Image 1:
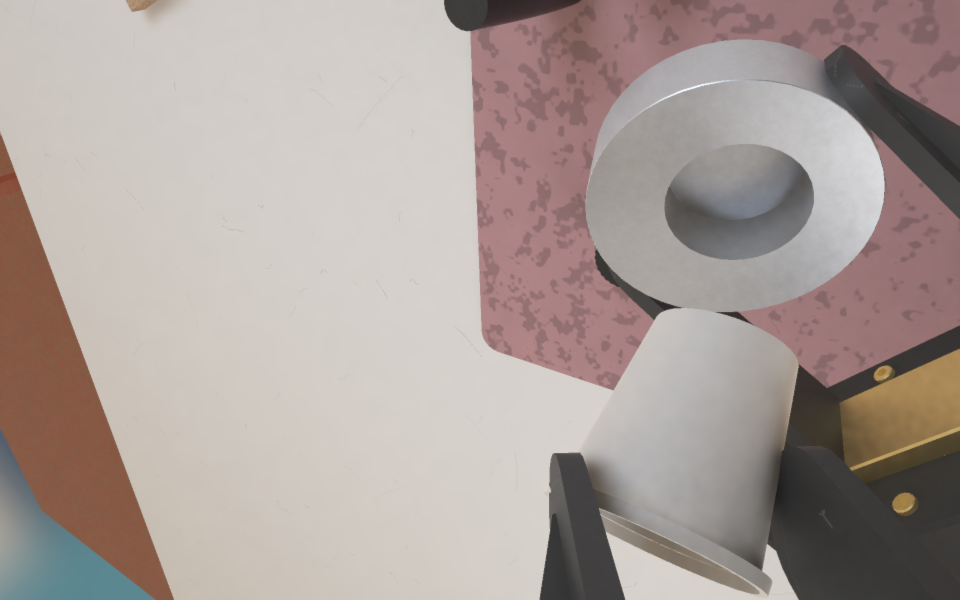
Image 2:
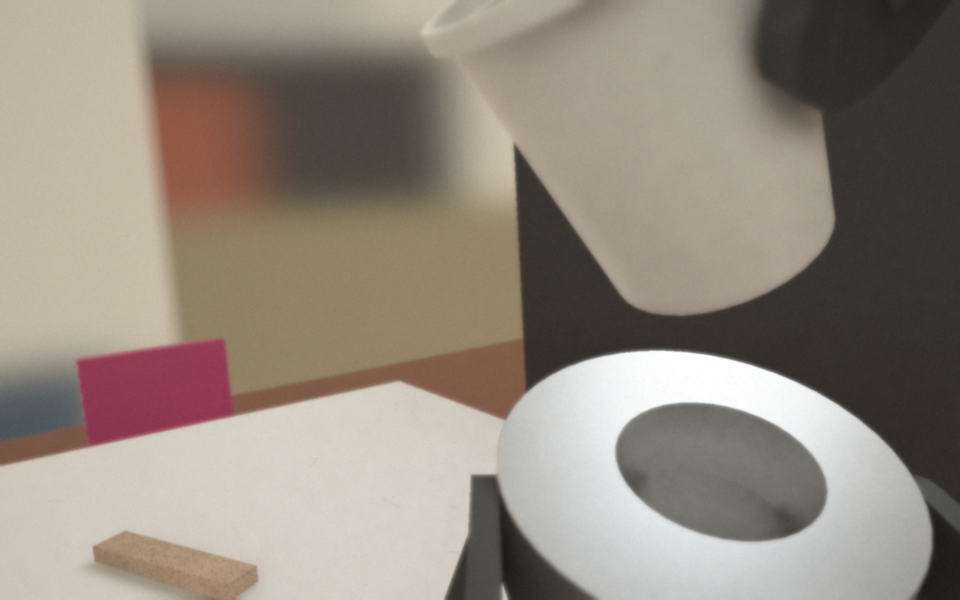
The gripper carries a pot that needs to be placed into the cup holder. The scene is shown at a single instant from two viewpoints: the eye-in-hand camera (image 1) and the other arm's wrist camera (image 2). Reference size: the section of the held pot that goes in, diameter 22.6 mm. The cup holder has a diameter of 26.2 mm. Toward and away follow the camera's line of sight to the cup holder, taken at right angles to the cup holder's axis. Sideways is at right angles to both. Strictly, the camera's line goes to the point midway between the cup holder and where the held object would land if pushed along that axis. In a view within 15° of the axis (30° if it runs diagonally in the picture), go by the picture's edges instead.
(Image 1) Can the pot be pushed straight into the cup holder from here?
Not yet. Tilt the pot's back end 20° right and 20° closer to the camera, pivoting on its leading end. Move the pot 0.003 m right and 0.004 m closer to the camera. Then guide it straight in.
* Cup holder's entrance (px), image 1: (736, 205)
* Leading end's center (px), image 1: (723, 344)
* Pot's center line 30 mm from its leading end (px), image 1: (657, 522)
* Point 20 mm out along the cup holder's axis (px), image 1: (741, 275)
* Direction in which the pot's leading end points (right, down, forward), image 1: [0.43, -0.85, 0.30]
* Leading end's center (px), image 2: (716, 244)
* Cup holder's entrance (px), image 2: (717, 462)
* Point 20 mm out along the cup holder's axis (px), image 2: (744, 330)
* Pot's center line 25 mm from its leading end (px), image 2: (627, 22)
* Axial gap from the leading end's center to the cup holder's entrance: 0.032 m
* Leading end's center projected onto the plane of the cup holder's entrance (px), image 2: (678, 470)
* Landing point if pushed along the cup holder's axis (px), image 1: (719, 226)

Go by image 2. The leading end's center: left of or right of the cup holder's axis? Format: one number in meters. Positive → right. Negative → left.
-0.004

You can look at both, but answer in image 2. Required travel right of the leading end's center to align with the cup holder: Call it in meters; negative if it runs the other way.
0.004
